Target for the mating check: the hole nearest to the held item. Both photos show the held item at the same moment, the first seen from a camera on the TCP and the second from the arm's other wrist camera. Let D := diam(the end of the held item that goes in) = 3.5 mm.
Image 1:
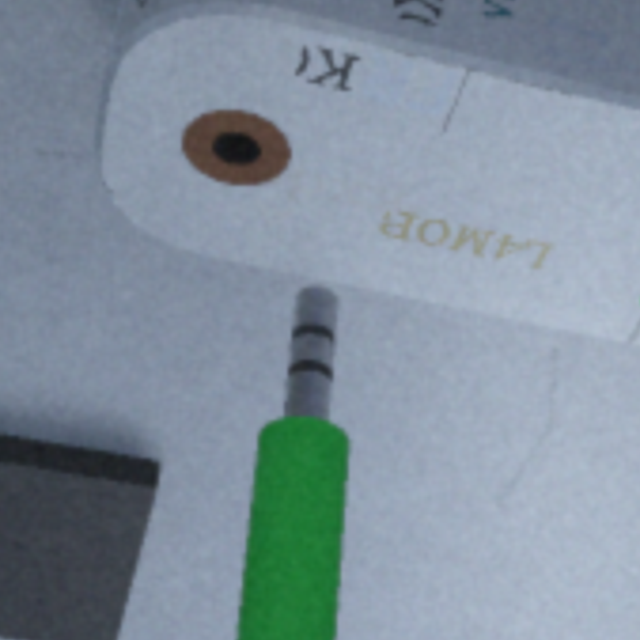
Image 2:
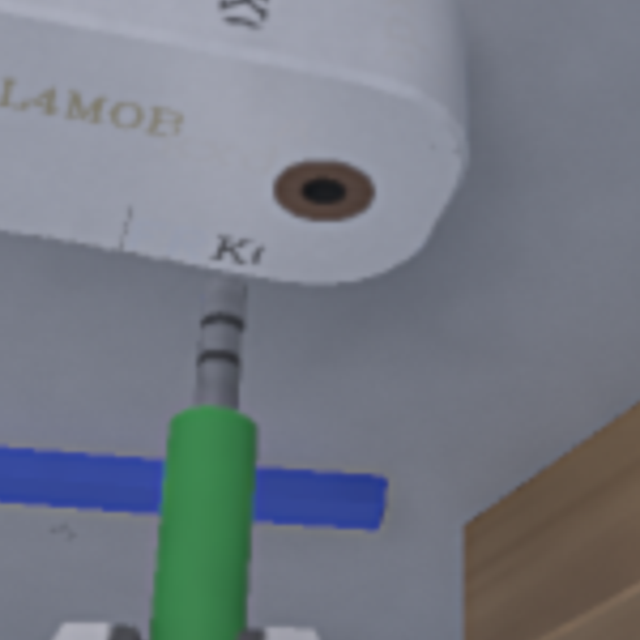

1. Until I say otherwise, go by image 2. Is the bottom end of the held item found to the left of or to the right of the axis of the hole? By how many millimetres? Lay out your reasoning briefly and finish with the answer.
Tip at [226, 282], hole at [323, 191]
Gap along the axis ≈ 12.4 mm
Pushed straight in, it lands at [237, 164]
Its miss has a component of 88.5 px left
Scale that way ≈ 11.45 px/mm
Offset = 88.5 / 11.45 = 7.7 mm
Answer: 7.7 mm left
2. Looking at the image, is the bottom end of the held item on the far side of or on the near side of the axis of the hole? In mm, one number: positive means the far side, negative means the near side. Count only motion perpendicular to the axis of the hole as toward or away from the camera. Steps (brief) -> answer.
Image 2: tip at [226, 282], hole at [323, 191]
Image 1: tip at [317, 294], hole at [236, 148]
Let g be the gap along the axis, d the offset away from image 2's camera, and s the offset to the right in image 2
s ≈ -7.7 mm
In image 2 it looks 7.8 mm out along the axis: 0.79 g + 0.61 d + 0.02 s = 7.8
In image 1 it looks 10.5 mm out along the axis: 0.73 g - 0.68 d + 0.09 s = 10.5
Solving: g = 12.5 mm, d = -3.1 mm
Answer: -3.1
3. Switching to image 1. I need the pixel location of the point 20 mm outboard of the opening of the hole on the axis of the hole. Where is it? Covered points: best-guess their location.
[209, 339]
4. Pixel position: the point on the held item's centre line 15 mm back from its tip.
[303, 451]
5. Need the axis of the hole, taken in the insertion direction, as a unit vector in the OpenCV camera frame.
[0.01, -0.83, 0.56]
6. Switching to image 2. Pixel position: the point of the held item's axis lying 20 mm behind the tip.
[208, 498]
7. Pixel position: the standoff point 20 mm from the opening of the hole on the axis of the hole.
[314, 386]
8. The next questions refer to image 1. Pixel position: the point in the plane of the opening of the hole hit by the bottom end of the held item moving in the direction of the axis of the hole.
[328, 180]
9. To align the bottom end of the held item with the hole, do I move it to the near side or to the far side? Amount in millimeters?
2.4 mm to the near side
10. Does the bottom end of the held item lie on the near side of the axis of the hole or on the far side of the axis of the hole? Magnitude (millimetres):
2.4 mm to the far side
